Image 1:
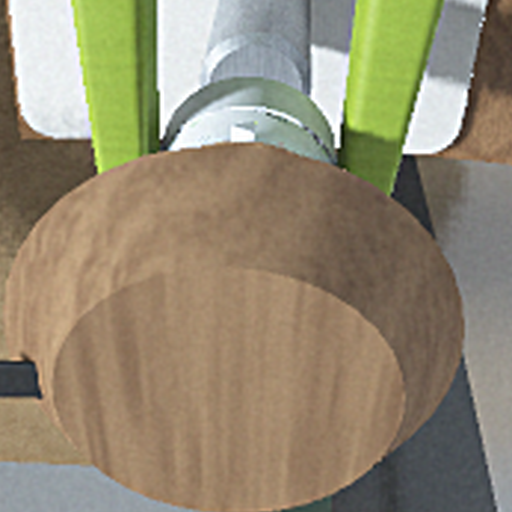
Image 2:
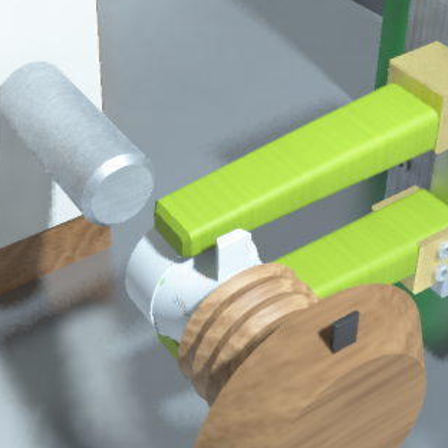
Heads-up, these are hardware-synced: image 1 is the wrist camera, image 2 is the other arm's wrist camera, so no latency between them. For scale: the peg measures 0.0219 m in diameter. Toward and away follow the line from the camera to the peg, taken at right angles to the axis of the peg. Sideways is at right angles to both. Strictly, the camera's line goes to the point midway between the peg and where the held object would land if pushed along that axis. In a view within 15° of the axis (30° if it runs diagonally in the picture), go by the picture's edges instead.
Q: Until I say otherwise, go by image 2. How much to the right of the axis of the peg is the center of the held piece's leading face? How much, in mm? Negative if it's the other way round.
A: 0.0
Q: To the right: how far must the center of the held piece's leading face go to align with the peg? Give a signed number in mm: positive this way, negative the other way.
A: 0.0
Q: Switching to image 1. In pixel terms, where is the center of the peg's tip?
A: (255, 87)
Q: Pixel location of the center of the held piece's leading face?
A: (248, 153)
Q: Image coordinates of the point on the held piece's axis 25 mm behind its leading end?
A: (240, 238)
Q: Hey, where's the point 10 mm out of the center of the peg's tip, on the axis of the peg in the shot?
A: (252, 110)
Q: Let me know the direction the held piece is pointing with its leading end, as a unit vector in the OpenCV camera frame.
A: [-0.04, -0.76, 0.65]
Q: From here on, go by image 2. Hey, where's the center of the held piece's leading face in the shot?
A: (178, 256)
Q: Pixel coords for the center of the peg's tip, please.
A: (122, 194)
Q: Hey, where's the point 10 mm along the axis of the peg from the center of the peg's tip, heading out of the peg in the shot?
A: (142, 217)
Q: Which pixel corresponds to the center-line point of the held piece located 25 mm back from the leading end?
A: (241, 325)
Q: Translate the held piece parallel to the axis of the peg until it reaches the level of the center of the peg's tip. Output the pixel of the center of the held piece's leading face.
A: (122, 194)
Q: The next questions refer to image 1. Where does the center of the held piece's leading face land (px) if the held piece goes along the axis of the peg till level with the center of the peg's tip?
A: (255, 87)
